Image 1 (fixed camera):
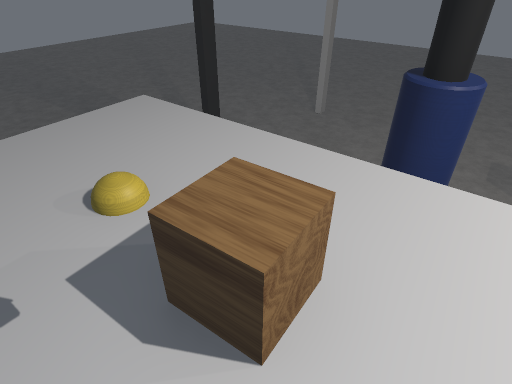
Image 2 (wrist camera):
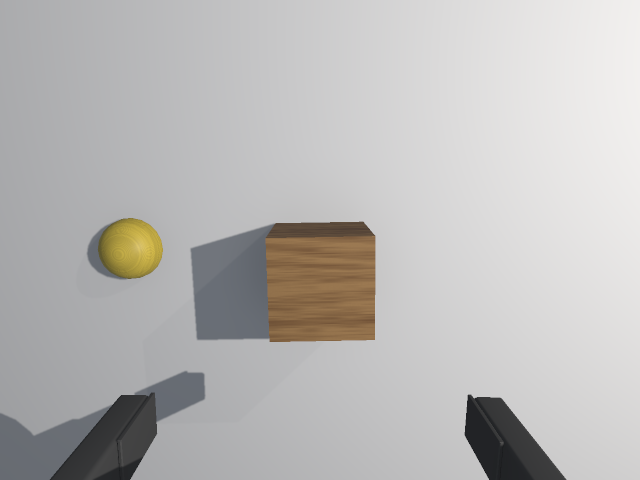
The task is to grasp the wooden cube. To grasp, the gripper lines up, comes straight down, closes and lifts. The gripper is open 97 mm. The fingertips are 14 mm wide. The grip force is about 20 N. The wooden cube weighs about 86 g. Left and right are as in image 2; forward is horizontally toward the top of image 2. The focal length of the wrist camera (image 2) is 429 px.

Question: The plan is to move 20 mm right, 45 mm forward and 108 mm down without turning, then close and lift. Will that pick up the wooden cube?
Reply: No

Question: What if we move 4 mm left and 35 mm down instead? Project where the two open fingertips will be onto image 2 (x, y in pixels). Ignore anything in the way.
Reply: (179, 361) and (425, 363)

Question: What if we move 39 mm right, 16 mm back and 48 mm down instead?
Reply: (290, 382) and (514, 383)
